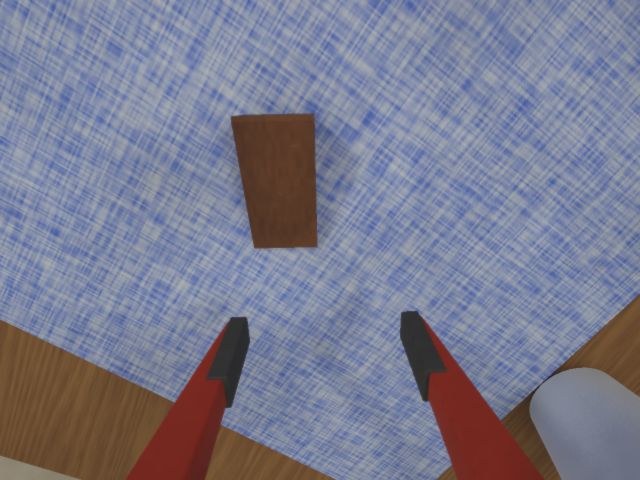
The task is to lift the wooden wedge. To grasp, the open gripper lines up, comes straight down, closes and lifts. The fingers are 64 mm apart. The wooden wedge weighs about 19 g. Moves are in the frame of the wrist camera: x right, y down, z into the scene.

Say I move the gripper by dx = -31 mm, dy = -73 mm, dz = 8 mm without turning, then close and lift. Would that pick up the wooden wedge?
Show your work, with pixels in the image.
Open fingertips: (183, 162) and (326, 157)
Their height above the table: 10 mm
Way in: clear.
The fingers overlap it by 13 mm from their tips.
Width at the pads: 32 mm
Once gripped, the pads press on it head-on.
Weight: about 19 g
Center of mass: (280, 169), 5 mm horizontally from the middle of where it's gripped
The pads can hold that.
Answer: Yes

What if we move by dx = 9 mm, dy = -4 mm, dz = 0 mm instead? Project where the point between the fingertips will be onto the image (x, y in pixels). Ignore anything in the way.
(346, 317)

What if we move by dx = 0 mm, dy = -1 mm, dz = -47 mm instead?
(326, 363)
